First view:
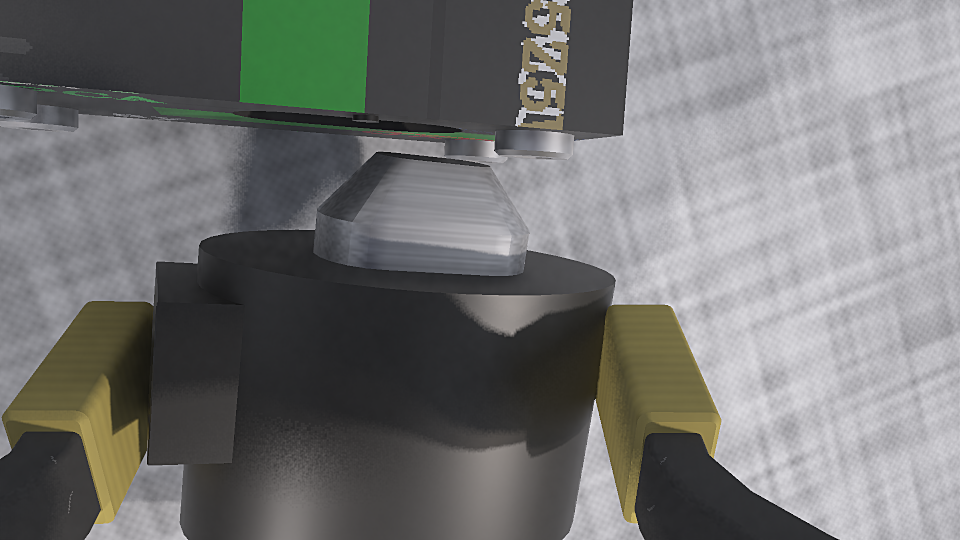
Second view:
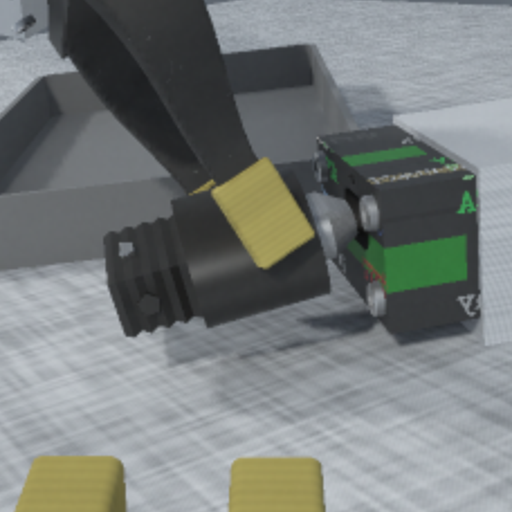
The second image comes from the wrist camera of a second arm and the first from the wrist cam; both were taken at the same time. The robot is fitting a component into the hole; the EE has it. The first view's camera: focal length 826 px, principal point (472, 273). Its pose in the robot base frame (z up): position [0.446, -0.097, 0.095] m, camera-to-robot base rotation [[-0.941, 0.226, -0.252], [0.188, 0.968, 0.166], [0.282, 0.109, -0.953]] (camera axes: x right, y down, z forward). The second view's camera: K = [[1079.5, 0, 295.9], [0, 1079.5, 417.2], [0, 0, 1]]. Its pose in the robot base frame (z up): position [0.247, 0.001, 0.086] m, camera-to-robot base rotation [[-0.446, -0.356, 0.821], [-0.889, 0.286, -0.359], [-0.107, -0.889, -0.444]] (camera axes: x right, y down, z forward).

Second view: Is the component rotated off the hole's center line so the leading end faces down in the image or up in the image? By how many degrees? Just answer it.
6 degrees up

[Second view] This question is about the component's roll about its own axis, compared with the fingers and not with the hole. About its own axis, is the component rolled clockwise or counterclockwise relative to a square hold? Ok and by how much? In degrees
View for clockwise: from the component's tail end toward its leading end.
19 degrees clockwise

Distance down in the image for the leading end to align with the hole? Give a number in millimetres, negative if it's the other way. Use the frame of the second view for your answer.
0

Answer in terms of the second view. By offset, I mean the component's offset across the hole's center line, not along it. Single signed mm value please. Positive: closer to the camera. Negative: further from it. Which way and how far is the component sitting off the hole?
7

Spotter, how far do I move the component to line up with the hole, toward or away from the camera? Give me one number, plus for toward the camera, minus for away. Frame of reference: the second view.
-7 mm

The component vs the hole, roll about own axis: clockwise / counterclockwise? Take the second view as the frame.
clockwise

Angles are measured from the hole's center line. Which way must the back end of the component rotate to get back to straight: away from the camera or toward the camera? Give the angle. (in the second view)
Toward the camera, 4°

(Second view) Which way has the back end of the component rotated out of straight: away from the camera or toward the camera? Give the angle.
Away from the camera, 4°

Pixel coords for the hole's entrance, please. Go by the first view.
(351, 122)

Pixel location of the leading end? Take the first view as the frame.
(434, 159)

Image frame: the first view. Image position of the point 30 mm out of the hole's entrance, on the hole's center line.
(335, 464)

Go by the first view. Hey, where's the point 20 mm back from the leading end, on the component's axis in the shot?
(406, 380)

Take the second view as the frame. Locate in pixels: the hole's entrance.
(356, 218)

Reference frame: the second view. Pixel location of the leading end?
(350, 217)

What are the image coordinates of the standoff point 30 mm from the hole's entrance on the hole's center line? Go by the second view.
(210, 242)

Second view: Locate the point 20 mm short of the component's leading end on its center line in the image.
(252, 245)

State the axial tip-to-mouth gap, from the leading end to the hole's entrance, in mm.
3

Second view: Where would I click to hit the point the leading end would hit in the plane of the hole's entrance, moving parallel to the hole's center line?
(364, 214)

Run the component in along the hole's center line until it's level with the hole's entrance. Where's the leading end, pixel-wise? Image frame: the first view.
(435, 127)

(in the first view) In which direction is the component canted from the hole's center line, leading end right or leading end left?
right

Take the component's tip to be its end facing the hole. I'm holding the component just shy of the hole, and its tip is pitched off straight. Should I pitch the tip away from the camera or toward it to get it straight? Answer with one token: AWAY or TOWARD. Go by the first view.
AWAY

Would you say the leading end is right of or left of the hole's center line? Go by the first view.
right

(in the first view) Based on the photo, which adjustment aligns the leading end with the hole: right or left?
left
